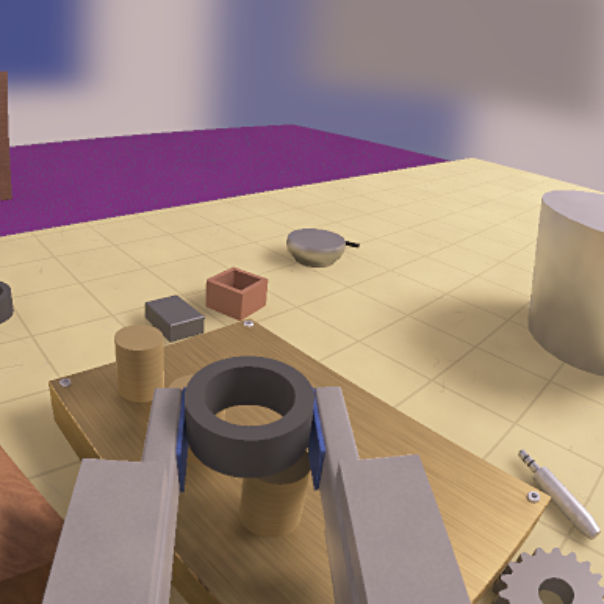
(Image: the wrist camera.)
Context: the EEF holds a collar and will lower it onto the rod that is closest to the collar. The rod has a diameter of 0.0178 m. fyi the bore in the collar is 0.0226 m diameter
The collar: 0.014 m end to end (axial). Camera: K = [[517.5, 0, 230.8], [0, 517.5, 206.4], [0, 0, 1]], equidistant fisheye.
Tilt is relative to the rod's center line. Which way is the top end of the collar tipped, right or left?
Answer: It's tipped left.

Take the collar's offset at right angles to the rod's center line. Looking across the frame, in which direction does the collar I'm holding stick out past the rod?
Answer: To the left.

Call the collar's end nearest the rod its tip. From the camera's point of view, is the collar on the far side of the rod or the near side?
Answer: The far side

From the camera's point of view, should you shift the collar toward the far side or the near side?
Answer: The near side

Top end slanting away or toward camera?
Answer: toward

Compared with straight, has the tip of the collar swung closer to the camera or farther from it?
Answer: farther
